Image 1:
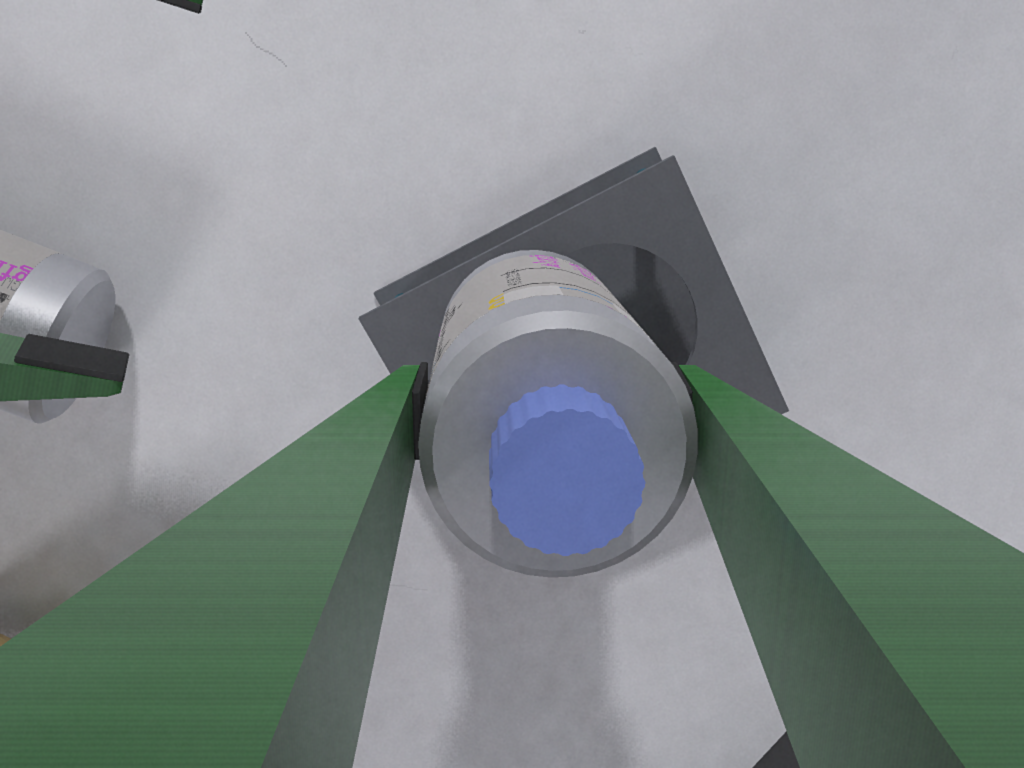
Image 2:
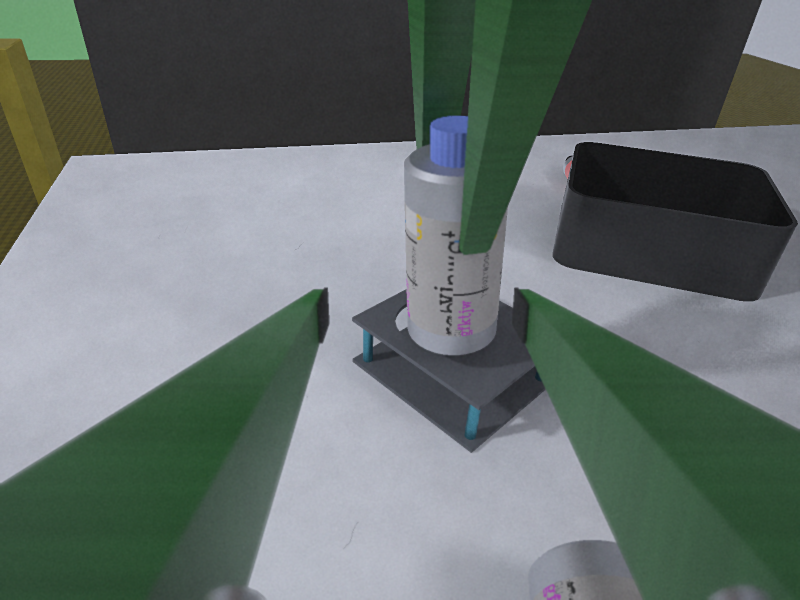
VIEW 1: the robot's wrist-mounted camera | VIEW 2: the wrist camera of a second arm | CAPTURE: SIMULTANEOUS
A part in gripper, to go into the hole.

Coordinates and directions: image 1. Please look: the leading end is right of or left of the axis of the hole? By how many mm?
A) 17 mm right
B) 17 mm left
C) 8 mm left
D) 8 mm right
B
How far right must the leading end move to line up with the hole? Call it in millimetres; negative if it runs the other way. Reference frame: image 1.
17
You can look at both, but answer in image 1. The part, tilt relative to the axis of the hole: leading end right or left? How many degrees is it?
2 degrees left
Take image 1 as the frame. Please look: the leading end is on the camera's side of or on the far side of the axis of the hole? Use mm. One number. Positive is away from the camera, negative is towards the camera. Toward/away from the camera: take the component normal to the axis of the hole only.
-5
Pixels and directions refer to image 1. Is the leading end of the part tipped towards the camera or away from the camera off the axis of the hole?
Away
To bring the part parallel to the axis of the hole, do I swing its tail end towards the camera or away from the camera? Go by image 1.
Away
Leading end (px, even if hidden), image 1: (530, 338)
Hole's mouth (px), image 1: (608, 331)
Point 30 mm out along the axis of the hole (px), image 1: (624, 370)
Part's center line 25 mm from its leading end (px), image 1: (537, 365)
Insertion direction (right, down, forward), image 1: [-0.01, -0.31, 0.95]
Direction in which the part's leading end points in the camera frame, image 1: [-0.03, -0.24, 0.97]
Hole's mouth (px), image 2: (437, 321)
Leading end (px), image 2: (451, 329)
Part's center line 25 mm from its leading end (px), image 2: (453, 282)
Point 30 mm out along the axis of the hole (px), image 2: (442, 267)
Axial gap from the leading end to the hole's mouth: 9 mm
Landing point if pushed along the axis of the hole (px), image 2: (449, 344)
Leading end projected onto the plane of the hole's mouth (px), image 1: (529, 328)
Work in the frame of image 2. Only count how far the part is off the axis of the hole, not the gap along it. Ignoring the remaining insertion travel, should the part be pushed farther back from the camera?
Yes.
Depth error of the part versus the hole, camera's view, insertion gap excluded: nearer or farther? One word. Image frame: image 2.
nearer
